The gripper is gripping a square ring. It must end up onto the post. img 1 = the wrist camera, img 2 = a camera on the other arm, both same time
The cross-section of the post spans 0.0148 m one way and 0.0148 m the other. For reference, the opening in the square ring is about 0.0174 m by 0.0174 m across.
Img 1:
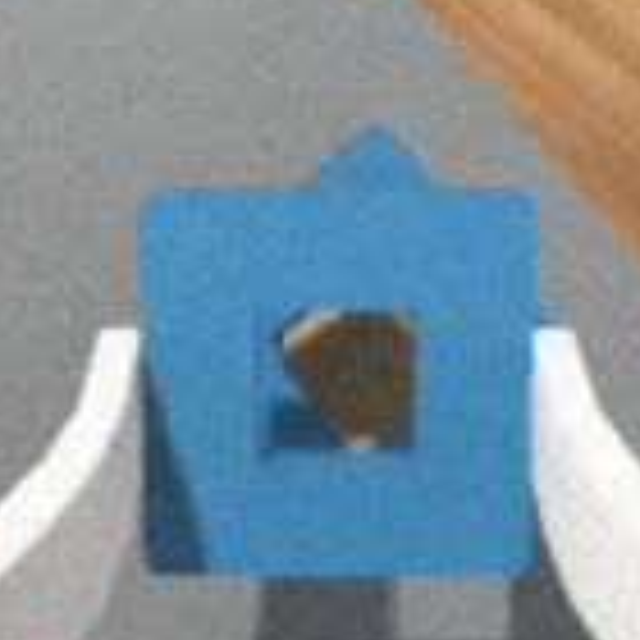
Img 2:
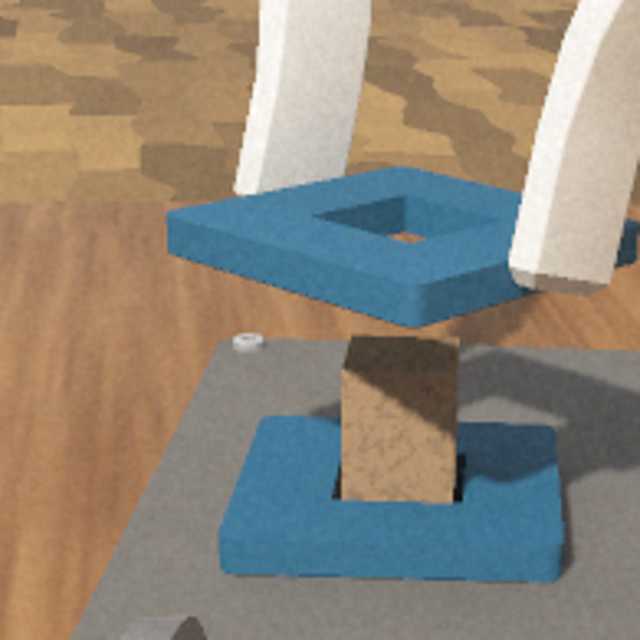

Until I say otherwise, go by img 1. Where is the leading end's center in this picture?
(336, 376)
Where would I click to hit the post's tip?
(364, 375)
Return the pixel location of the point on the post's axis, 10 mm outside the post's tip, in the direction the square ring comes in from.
(367, 394)
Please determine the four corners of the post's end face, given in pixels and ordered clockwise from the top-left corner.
(280, 368), (371, 292), (448, 381), (357, 457)
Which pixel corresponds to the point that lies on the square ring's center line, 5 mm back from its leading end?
(336, 387)
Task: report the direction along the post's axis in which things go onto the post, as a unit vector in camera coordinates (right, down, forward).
[0.00, -0.14, 0.99]
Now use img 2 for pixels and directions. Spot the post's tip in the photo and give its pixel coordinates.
(402, 353)
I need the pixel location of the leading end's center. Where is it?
(406, 257)
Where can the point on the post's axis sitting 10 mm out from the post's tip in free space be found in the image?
(403, 281)
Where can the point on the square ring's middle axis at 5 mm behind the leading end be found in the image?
(407, 218)
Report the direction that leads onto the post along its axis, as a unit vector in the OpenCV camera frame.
[-0.05, 0.93, 0.36]
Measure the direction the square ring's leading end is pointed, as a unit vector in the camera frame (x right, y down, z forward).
[-0.05, 0.93, 0.36]
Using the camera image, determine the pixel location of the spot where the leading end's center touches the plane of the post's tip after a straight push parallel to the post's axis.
(405, 365)
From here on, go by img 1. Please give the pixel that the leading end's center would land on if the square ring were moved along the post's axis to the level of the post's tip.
(335, 349)
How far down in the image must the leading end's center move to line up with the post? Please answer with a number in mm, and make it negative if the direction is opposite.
3
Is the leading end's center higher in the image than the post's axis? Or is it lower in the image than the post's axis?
higher
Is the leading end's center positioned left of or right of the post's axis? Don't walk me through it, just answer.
left
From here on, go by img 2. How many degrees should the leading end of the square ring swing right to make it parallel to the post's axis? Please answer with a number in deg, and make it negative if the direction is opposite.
0.0
